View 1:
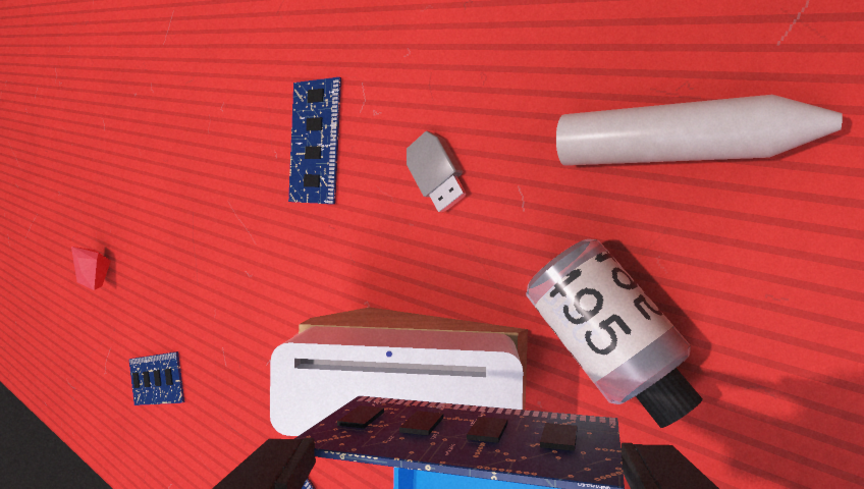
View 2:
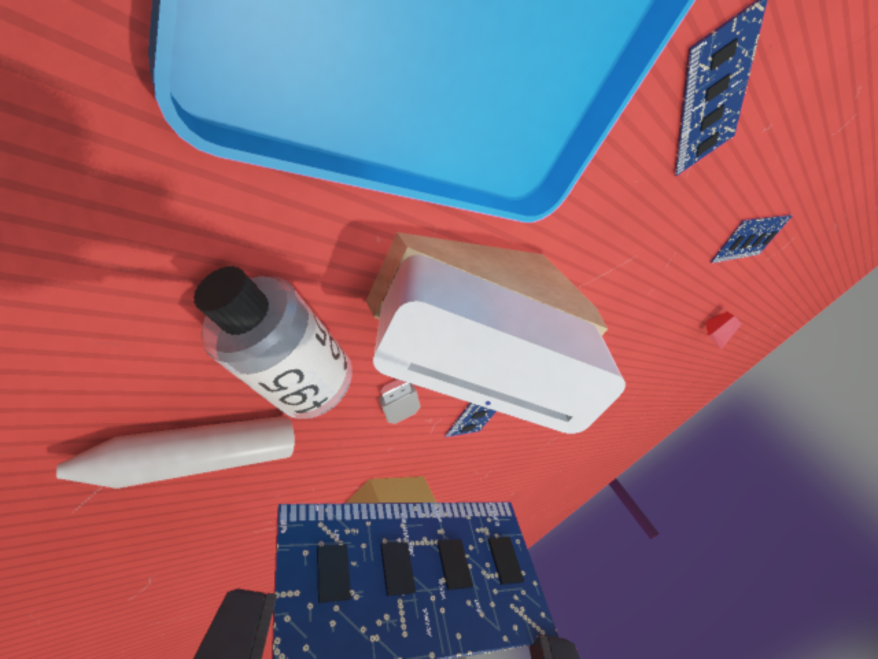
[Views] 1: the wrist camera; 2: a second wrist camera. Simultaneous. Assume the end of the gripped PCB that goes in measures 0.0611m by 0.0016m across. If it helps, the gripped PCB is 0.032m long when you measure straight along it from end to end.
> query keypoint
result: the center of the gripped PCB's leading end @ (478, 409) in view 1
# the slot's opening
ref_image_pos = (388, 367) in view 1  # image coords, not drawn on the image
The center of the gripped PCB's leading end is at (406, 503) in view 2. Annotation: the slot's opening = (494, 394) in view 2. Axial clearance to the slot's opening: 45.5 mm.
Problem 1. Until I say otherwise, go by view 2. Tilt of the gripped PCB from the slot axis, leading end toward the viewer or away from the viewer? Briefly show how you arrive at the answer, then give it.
If it were straight, the gripped PCB would be seen about 58° from end-on
It's seen about 64° from end-on
Its back end leans 64 - 58 = 6° away from the viewer, so its leading end points toward the viewer
Answer: toward
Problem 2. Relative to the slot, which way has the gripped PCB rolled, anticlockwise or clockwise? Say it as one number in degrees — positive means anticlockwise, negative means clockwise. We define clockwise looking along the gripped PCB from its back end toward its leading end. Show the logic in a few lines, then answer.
Across its leading end, its midline runs from (282, 505) to (506, 502)
Matched to the slot, that would run from (283, 502) to (504, 505)
So it's rolled about 2° anticlockwise
Answer: +2
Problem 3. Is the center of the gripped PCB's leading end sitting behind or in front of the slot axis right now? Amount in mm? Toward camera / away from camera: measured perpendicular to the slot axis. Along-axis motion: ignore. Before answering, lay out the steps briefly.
View 2: leading end at (406, 503), slot at (494, 394)
View 1: leading end at (478, 409), slot at (388, 367)
Let g be the gap along the axis, d the offset away from view 2's camera, and s the offset to the right in view 2
s ≈ -27.0 mm
In view 2 it looks 23.3 mm out along the axis: 0.72 g + 0.69 d + 0.08 s = 23.3
In view 1 it looks 22.8 mm across the axis (right is positive): -0.86 d - 0.51 s = 22.8
Solving: g = 45.4 mm, d = -10.5 mm
Answer: in front, 10.5 mm
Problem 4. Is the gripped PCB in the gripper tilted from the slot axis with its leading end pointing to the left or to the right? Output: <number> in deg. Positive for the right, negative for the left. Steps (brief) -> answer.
Leading end at (406, 503)
30 mm back along its center line: (432, 646)
If it were straight, that would be at (401, 645)
The difference has a component of 29.2 px to the right
At about 5.07 px/mm, that's 29.2 / 5.07 = 5.8 mm
Its back end leans asin(5.8 / 30) = 11° that way, so its leading end points to the left
Answer: -11
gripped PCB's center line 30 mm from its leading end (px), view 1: (441, 462)
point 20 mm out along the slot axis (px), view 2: (502, 441)
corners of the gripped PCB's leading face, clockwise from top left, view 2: (283, 503), (507, 501), (505, 504), (282, 506)
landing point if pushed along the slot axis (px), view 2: (412, 376)
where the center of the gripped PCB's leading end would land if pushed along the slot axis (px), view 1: (477, 359)
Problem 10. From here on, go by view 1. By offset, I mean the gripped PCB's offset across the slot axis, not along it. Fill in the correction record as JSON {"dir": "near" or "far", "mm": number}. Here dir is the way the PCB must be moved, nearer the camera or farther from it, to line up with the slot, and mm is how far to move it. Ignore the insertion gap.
{"dir": "far", "mm": 11.7}
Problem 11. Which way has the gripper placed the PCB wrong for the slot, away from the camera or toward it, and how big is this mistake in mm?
Toward the camera, 11.7 mm.
